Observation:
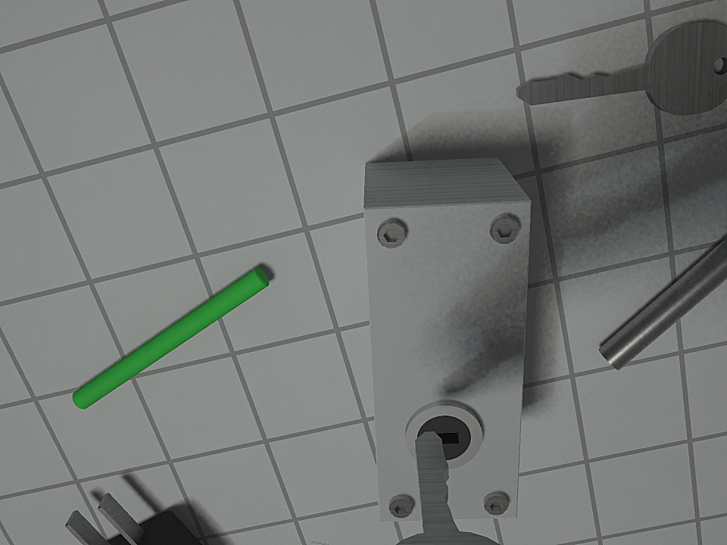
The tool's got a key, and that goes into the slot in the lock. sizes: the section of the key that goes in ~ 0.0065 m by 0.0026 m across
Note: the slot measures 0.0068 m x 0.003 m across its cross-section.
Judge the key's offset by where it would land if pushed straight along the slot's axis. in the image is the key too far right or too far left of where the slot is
too far left
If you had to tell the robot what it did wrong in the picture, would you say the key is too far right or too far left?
I'd say it's too far left.
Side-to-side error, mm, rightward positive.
-3.1 mm
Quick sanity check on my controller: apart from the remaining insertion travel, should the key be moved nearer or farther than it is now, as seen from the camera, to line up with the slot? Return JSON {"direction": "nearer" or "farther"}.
{"direction": "farther"}
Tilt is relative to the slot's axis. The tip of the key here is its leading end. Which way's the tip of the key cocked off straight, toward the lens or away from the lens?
Away
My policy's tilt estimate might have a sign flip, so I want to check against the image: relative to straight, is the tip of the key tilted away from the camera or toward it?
The tip is tilted away from the camera.
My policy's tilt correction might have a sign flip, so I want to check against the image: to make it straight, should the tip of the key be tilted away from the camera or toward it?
The tip should be tilted toward the camera.
